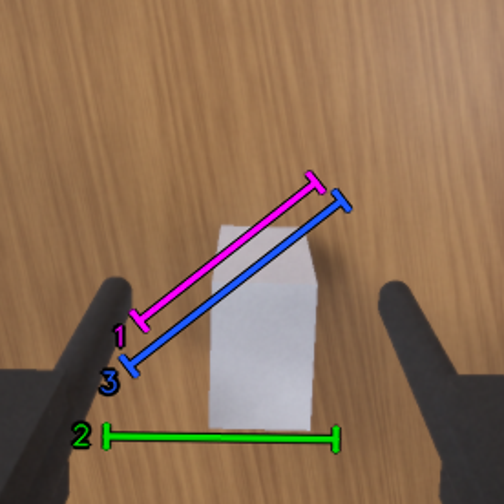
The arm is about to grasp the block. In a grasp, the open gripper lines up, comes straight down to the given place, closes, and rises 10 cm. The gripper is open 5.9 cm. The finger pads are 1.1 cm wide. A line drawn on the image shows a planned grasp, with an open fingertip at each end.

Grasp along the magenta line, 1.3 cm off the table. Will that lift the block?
No.
